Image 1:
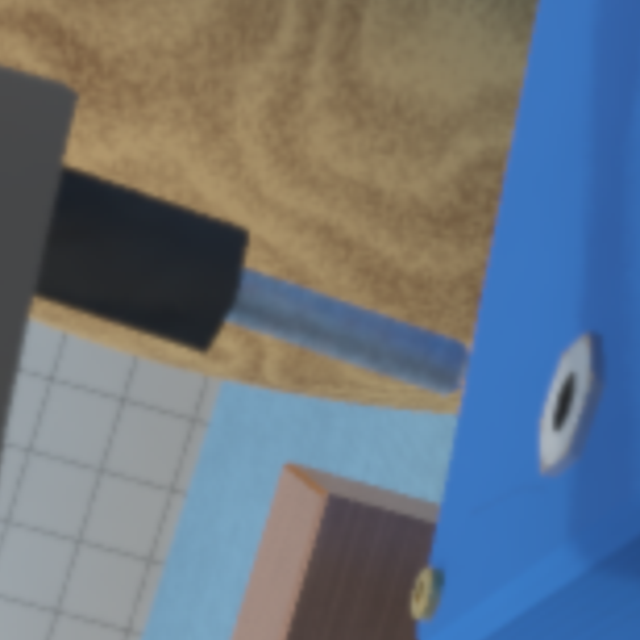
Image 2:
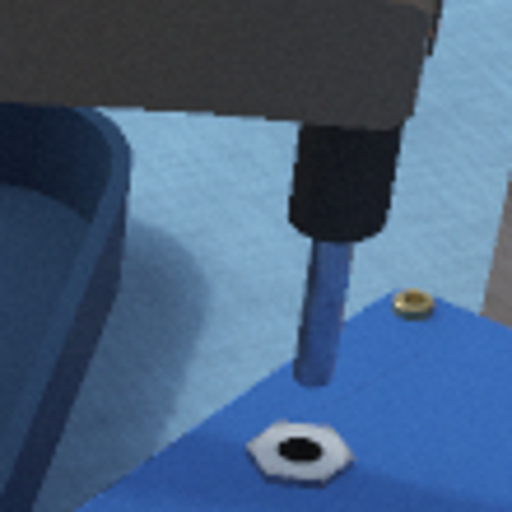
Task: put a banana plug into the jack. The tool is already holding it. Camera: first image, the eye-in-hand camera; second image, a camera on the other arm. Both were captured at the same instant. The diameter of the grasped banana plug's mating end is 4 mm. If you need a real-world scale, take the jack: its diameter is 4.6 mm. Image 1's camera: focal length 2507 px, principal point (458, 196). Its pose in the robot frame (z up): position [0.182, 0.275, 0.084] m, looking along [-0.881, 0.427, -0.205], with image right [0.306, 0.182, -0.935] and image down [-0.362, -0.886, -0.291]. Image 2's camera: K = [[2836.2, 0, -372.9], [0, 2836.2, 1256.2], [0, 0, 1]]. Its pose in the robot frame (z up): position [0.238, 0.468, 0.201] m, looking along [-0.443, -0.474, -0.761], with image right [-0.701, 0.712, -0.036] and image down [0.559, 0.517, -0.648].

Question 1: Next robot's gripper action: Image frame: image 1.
Swing the banana plug's tail end 2 deg toward the bottom of the picture and 2 deg to the far side, pivoting on its tip. Then push it straight in.
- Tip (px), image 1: (461, 371)
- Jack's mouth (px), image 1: (564, 402)
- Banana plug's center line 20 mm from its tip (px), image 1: (197, 281)
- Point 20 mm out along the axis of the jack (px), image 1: (300, 323)
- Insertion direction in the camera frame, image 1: [0.93, 0.29, 0.21]
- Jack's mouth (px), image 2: (300, 450)
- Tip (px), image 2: (312, 380)
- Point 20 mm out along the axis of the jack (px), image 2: (330, 267)
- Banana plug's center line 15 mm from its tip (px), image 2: (333, 244)
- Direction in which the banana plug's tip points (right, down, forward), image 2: [0.06, 0.61, 0.79]
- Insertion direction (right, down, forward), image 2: [0.04, 0.65, 0.76]
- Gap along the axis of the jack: 7.9 mm
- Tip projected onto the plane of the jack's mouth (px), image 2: (300, 450)
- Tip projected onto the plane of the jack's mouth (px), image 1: (564, 402)

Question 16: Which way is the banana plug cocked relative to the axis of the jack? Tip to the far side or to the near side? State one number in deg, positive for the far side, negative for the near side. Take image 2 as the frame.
+3

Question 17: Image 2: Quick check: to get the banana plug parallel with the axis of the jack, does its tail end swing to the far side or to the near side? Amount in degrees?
3 deg to the far side
